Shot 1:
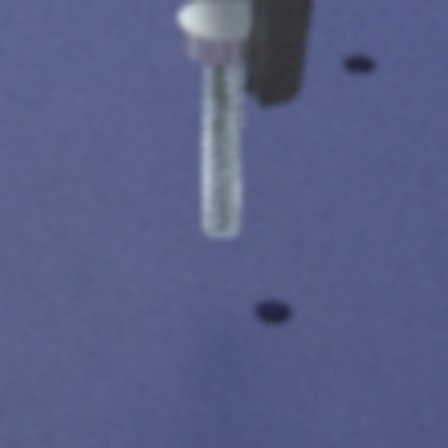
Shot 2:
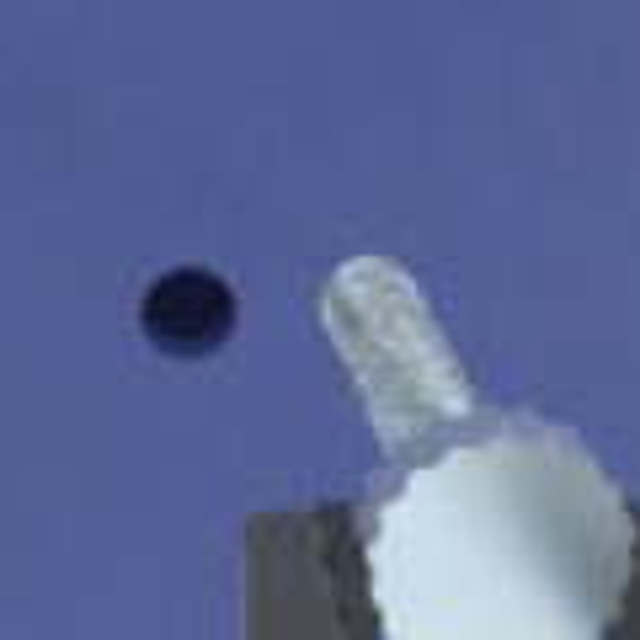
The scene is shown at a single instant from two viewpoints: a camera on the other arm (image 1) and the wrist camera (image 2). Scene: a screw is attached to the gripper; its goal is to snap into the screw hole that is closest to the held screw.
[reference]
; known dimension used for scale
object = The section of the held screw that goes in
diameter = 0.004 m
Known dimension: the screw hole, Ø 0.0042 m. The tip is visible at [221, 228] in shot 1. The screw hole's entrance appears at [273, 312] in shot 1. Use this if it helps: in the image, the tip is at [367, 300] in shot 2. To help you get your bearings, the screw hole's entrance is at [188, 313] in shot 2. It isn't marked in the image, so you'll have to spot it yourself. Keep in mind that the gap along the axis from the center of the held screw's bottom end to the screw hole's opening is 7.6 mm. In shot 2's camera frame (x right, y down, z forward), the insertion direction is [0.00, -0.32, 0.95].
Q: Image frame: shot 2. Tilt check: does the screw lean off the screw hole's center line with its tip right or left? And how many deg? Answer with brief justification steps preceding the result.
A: Tip at [367, 300]
20 mm back along its center line: [466, 493]
If it were straight, that would be at [421, 487]
The difference has a component of 43.1 px right
At about 27.61 px/mm, that's 43.1 / 27.61 = 1.6 mm
Its rear end leans asin(1.6 / 20) = 5° that way, so its tip points left
Answer: left, 5 degrees
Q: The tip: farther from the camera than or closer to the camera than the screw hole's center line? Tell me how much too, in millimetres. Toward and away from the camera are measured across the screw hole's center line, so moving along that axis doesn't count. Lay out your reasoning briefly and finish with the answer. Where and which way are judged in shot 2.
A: Shot 2: tip at [367, 300], screw hole at [188, 313]
Shot 1: tip at [221, 228], screw hole at [273, 312]
Let g be the gap along the axis, d the offset away from shot 2's camera, and s the offset to the right in shot 2
s ≈ 7.4 mm
In shot 2 it looks 0.7 mm out along the axis: 0.35 g + 0.94 d - 0.06 s = 0.7
In shot 1 it looks 8.6 mm out along the axis: 0.77 g + 0.43 d + 0.47 s = 8.6
Solving: g = 7.5 mm, d = -1.6 mm
Answer: closer, 1.6 mm
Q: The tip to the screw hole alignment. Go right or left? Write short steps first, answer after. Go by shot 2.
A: Tip at [367, 300], screw hole at [188, 313]
Gap along the axis ≈ 7.6 mm
Pushed straight in, it lands at [350, 240]
Its miss has a component of 173.7 px right
Scale that way ≈ 23.38 px/mm
Offset = 173.7 / 23.38 = 7.4 mm
Answer: left
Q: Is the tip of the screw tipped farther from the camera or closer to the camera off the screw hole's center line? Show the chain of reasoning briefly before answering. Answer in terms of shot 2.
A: If it were straight, the screw would be seen about 21° from end-on
It's seen about 23° from end-on
Its rear end leans 23 - 21 = 2° farther from the camera, so its tip points closer to the camera
Answer: closer
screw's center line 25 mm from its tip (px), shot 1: [224, 28]
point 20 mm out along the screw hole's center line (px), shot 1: [282, 164]
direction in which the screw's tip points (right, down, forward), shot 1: [0.01, 0.86, 0.51]
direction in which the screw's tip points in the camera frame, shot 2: [-0.08, -0.33, 0.94]
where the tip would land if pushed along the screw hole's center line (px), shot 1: [218, 283]
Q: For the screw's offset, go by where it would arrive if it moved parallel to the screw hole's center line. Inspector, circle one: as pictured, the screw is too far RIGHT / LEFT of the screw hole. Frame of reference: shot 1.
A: Left
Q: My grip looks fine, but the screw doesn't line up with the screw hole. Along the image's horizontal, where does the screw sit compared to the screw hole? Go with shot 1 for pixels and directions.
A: To the left of it.
